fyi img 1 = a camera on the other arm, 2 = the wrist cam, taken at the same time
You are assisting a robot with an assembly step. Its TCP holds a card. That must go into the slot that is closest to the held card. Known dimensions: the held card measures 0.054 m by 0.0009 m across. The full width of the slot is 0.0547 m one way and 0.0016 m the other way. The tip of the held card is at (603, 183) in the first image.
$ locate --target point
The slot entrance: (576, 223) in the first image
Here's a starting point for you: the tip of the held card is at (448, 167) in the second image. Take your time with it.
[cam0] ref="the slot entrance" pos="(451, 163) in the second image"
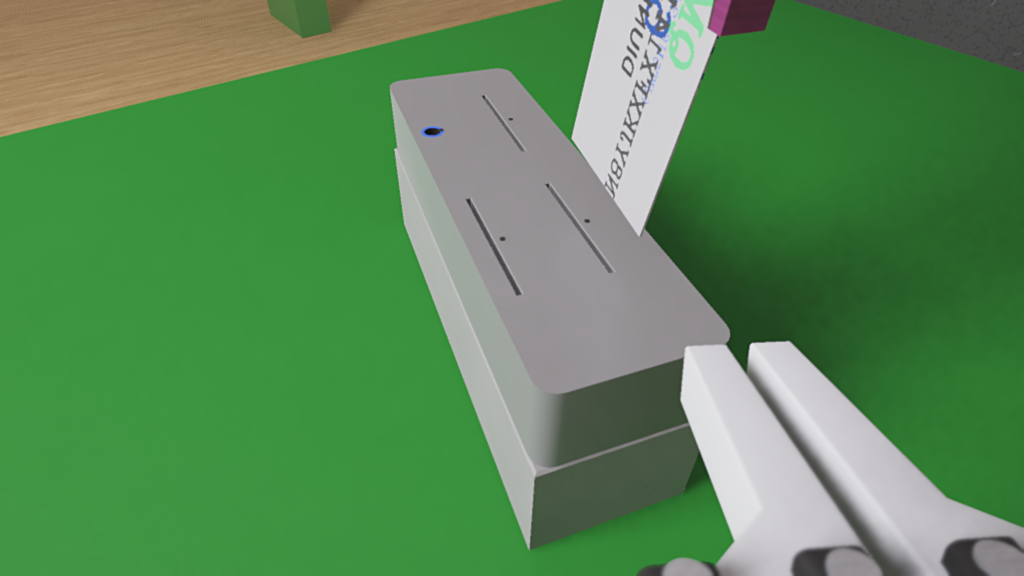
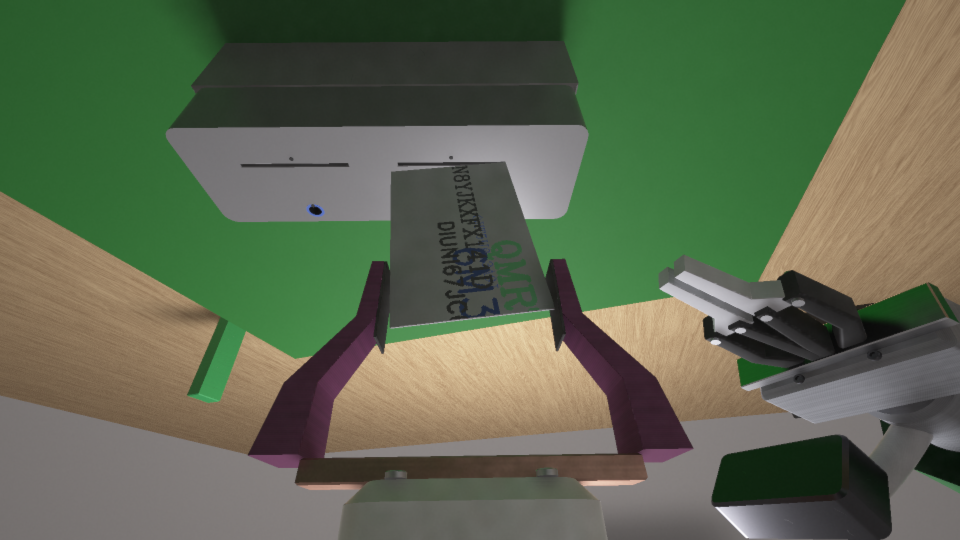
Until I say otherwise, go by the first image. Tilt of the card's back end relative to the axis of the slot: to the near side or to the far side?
near side

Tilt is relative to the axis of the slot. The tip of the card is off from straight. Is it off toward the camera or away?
away

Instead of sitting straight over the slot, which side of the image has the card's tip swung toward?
Left

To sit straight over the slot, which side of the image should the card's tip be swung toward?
Right

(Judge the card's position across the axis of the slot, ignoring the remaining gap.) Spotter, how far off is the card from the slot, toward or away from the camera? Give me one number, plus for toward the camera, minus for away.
-5.0 mm

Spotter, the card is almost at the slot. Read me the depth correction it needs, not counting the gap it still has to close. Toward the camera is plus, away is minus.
+5.0 mm
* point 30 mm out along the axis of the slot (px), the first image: (584, 148)
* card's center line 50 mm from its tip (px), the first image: (645, 45)
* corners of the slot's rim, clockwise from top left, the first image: (546, 184), (550, 183), (613, 269), (608, 271)
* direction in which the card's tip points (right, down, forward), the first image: [-0.15, 0.68, 0.71]
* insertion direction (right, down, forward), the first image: [-0.03, 0.75, 0.66]
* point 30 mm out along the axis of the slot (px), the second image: (450, 204)
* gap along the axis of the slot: 14.4 mm
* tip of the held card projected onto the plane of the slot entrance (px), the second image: (449, 148)
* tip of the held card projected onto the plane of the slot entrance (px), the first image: (599, 217)
